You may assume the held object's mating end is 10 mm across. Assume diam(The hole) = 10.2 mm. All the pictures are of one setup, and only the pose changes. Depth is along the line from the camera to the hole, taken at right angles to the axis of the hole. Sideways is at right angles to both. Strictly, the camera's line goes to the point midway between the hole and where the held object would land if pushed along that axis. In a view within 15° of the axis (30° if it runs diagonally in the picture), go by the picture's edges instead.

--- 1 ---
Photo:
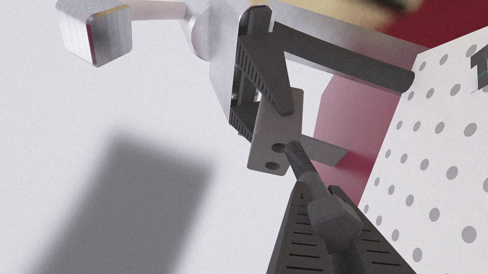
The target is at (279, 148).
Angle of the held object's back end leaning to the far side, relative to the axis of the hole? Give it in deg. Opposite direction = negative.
-32

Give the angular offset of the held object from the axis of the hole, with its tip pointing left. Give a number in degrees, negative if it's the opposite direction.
12
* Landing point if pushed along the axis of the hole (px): (293, 142)
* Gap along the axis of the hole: 4.7 mm

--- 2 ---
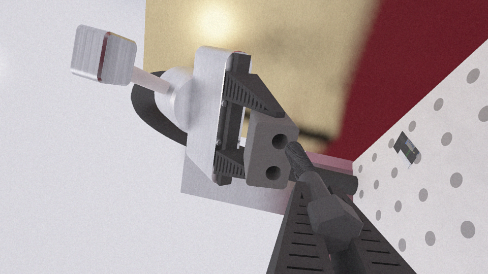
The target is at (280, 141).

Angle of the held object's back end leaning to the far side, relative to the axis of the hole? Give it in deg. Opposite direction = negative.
2

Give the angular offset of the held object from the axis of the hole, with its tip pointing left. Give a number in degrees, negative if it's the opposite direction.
-1
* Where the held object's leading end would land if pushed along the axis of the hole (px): (287, 139)
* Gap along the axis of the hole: 15.0 mm

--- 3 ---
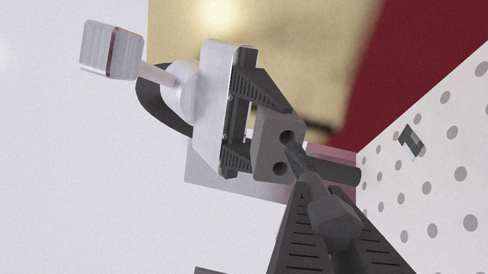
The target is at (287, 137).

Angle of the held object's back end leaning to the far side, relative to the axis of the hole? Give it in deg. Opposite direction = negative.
0

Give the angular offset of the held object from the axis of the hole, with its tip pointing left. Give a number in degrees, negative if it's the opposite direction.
0
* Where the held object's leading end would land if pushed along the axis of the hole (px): (287, 138)
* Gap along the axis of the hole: 16.6 mm

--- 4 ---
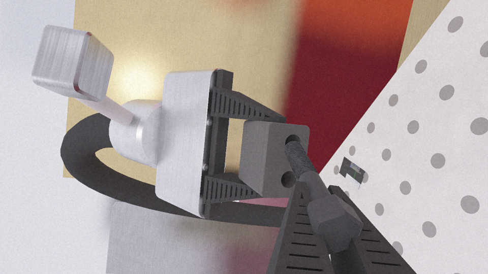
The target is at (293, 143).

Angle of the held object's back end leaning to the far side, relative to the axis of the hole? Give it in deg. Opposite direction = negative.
-13

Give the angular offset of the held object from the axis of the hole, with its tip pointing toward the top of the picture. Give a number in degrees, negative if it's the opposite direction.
19
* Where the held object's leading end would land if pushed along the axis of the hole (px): (288, 147)
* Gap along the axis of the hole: 5.6 mm

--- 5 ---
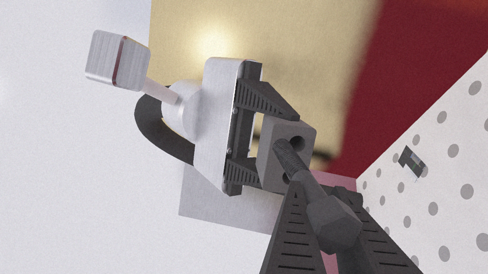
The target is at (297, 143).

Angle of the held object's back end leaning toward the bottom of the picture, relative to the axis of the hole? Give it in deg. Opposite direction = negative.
9

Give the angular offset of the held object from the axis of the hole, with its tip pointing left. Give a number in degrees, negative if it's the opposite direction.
5
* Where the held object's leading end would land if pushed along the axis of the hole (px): (277, 140)
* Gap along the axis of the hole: 11.6 mm

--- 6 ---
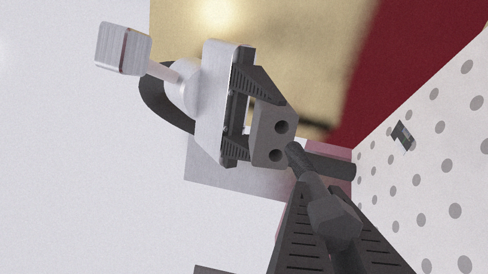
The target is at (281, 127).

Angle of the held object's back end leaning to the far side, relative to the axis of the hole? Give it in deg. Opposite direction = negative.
0

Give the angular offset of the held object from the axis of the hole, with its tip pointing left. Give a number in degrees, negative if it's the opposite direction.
0
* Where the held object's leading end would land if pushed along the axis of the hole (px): (281, 127)
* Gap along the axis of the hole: 36.9 mm

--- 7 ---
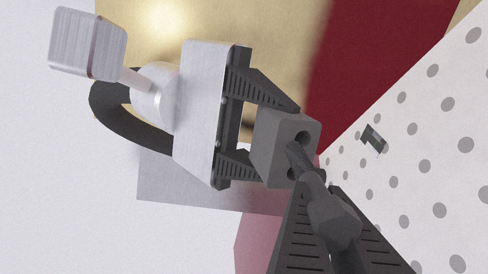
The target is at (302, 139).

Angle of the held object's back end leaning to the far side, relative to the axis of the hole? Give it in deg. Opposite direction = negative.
-7

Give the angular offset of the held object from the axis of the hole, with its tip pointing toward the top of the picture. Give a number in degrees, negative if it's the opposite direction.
9
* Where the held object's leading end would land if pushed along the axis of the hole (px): (290, 146)
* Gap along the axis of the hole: 4.0 mm

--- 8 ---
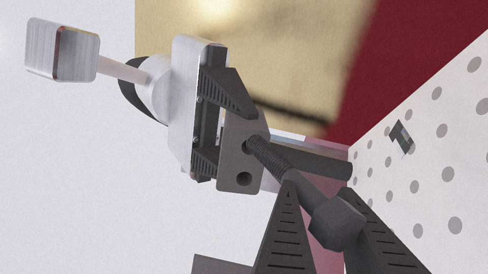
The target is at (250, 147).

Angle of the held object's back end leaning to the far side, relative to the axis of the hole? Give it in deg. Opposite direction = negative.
8

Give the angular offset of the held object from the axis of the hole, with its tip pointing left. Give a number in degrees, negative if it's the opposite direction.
23
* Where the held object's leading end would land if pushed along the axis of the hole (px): (253, 135)
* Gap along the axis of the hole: 8.3 mm
